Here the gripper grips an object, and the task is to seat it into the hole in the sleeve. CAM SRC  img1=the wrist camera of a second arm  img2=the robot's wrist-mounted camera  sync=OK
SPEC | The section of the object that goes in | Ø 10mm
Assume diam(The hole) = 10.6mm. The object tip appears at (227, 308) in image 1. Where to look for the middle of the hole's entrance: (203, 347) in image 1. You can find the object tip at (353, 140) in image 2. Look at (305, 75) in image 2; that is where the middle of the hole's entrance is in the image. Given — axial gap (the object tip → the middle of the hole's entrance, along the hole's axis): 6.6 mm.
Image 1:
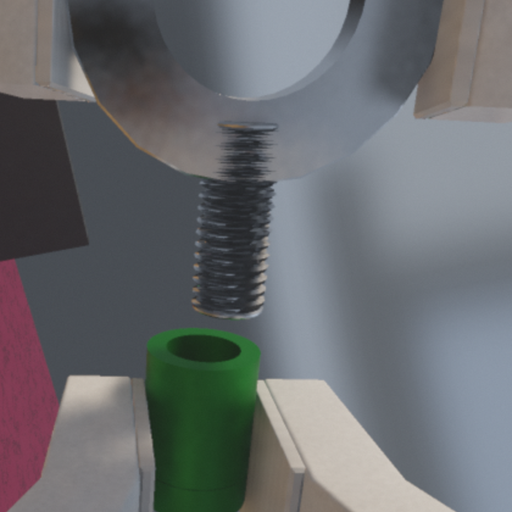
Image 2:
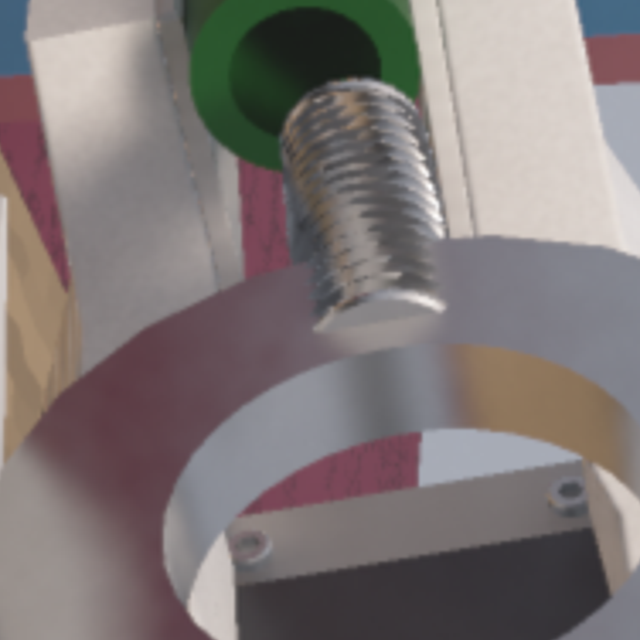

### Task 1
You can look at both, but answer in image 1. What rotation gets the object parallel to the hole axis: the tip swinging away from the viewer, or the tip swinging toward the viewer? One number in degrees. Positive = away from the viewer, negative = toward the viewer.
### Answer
0
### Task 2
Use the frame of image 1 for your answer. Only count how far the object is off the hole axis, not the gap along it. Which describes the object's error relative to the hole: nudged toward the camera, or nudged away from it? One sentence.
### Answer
It's nudged toward the camera.
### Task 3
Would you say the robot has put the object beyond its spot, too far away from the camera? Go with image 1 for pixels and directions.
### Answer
No
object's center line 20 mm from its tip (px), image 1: (240, 158)
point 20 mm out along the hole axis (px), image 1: (214, 207)
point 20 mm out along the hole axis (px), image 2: (324, 234)
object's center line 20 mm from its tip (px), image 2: (380, 316)
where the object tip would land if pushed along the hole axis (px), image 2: (345, 91)
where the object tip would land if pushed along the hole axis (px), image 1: (223, 353)
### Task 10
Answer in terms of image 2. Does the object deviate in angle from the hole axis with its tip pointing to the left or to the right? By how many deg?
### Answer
0°
